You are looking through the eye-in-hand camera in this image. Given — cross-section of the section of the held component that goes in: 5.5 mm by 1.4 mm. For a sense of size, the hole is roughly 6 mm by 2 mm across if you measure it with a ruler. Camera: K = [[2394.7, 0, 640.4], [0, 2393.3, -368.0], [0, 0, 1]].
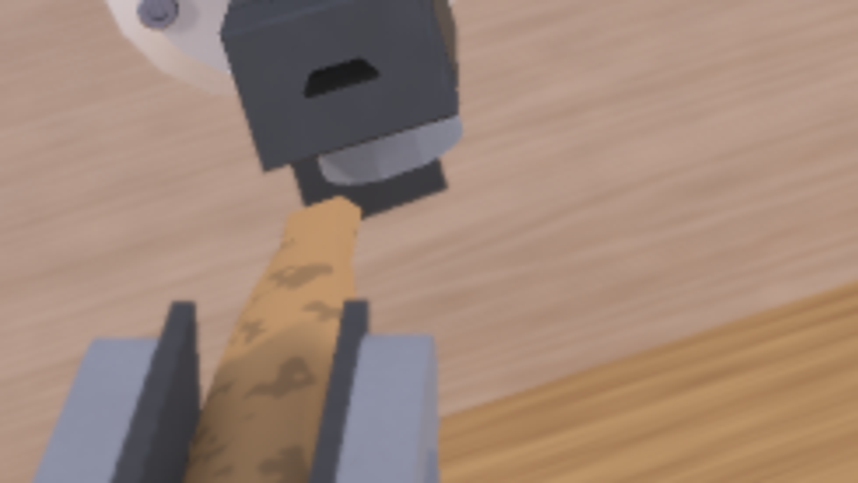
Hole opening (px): (339, 76)
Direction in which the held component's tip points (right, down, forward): [-0.02, -0.25, 0.97]
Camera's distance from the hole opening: 18.9 cm
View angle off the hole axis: 18°
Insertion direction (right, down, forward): [-0.08, -0.13, 0.99]
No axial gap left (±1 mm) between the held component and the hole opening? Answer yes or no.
No
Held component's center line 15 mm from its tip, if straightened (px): (305, 307)
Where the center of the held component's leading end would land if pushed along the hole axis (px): (339, 75)
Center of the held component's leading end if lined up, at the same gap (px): (319, 213)
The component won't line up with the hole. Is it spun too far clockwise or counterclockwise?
It's spun 4° too far counterclockwise.
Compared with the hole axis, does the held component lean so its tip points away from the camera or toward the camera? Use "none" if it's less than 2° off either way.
Toward
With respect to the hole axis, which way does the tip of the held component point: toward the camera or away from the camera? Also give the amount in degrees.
8° toward
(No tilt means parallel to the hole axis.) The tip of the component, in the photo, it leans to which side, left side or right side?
right
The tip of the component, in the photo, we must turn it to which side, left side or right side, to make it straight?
left
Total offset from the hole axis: 0.0 mm
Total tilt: 8°
